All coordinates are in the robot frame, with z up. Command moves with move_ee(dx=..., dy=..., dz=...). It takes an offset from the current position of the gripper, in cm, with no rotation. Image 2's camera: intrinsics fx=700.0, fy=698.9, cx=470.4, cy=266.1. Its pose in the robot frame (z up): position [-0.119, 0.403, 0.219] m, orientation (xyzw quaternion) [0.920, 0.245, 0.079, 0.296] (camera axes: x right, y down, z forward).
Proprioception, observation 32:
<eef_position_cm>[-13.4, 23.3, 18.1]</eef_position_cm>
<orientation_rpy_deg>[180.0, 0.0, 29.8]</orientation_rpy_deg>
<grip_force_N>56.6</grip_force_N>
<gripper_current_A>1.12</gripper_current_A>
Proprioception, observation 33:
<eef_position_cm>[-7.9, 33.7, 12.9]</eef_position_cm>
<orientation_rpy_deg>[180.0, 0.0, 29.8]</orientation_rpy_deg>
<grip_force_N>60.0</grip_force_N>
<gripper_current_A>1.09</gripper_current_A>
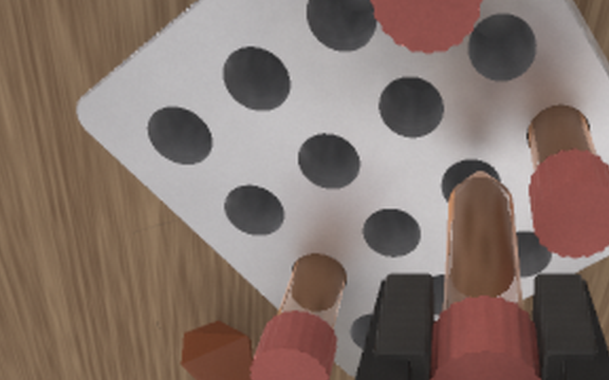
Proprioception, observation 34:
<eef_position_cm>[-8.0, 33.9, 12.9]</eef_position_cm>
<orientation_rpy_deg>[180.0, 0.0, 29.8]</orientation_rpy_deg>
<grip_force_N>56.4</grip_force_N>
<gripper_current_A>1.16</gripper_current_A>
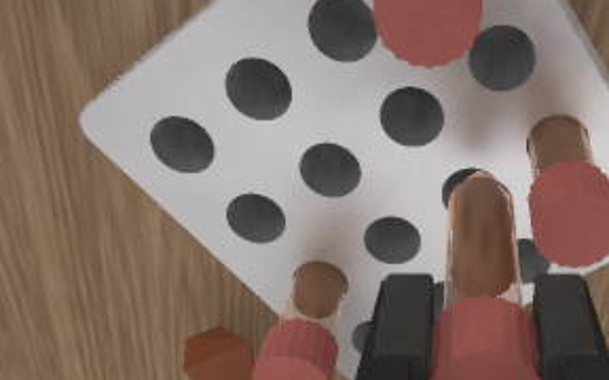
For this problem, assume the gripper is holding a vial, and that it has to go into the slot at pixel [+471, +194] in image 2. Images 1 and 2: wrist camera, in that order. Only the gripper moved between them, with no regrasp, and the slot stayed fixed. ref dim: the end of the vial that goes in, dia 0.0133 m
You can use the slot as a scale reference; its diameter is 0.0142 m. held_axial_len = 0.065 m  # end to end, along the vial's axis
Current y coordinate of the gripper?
33.9

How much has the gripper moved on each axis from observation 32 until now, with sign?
[5.4, 10.6, -5.2]

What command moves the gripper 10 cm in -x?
move_ee(dx=-10.0, dy=0.0, dz=0.0)

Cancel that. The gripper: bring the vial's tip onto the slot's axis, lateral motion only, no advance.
move_ee(dx=0.3, dy=-0.8, dz=0.0)
